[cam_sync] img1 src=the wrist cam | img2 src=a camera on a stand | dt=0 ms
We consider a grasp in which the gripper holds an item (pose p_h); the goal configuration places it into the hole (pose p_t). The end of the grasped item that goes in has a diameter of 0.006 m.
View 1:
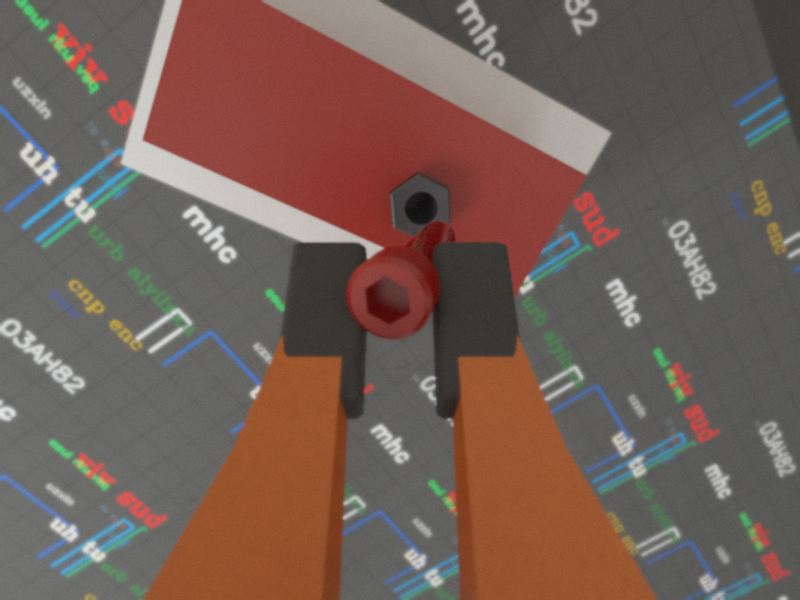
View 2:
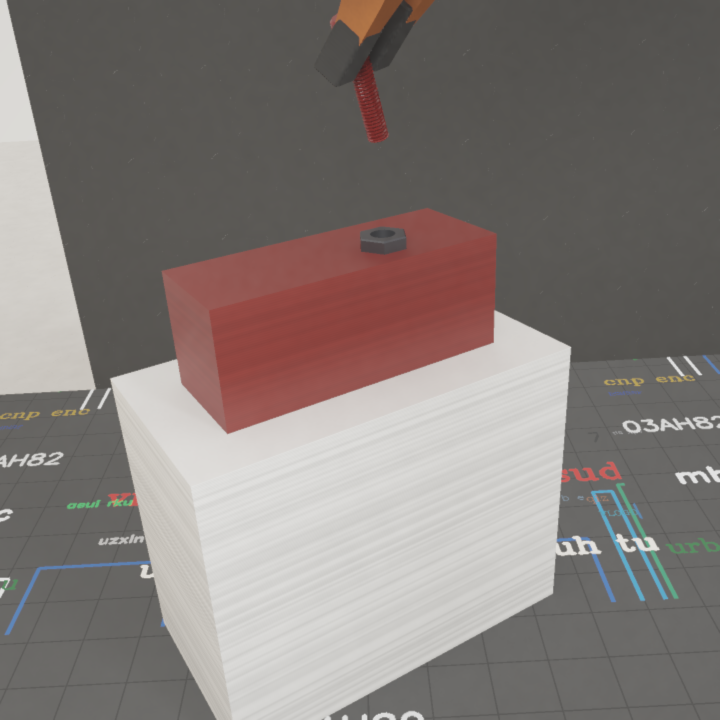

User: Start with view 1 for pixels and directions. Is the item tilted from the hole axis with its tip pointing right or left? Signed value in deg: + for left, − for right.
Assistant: -18

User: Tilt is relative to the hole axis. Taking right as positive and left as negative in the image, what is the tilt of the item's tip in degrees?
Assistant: 18°

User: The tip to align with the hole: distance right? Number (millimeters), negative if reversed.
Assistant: +0.1

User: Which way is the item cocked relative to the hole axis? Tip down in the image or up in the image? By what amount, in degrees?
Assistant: 2 degrees down

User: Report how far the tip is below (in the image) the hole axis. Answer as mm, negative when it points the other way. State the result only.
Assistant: 0.0
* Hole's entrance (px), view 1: (421, 208)
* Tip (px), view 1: (438, 238)
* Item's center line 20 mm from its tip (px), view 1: (414, 268)
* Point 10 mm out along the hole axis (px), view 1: (426, 217)
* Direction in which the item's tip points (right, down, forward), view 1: [0.23, -0.32, 0.92]
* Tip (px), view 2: (378, 137)
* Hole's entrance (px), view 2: (382, 233)
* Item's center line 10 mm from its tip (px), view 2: (369, 103)
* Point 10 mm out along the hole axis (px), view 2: (381, 199)
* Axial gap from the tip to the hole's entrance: 27.4 mm
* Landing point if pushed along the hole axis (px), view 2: (382, 233)
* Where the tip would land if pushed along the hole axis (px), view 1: (420, 208)
